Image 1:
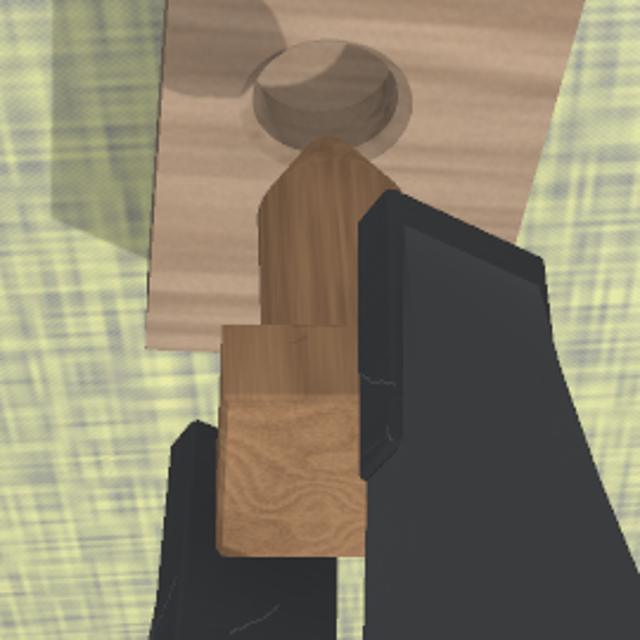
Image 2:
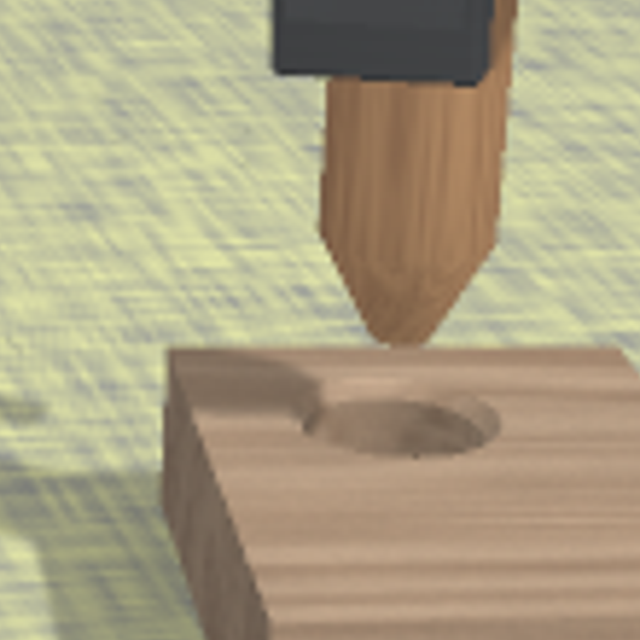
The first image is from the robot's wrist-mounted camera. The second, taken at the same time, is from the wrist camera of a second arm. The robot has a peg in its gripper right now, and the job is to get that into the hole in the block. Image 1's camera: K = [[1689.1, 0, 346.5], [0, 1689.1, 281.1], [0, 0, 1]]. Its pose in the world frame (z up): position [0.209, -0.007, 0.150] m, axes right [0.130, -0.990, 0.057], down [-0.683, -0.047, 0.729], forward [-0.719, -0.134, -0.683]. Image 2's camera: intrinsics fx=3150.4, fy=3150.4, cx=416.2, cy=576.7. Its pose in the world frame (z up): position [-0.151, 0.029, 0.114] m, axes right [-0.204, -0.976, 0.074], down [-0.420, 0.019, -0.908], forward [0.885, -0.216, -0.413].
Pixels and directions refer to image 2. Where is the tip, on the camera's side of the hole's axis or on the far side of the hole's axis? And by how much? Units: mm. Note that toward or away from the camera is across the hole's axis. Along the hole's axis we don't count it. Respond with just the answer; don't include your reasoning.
camera's side, 0.1 mm

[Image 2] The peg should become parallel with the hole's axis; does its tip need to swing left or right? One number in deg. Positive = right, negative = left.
0.0
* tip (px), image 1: (328, 155)
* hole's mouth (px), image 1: (326, 108)
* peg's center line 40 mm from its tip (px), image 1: (351, 468)
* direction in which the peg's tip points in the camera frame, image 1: [-0.06, -0.73, 0.68]
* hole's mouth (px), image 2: (394, 416)
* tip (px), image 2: (399, 335)
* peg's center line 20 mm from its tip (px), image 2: (417, 105)
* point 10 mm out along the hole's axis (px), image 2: (403, 305)
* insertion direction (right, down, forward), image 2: [-0.07, 0.91, 0.41]
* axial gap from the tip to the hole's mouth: 7.4 mm
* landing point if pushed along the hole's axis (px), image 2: (393, 416)
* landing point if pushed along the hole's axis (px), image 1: (324, 108)
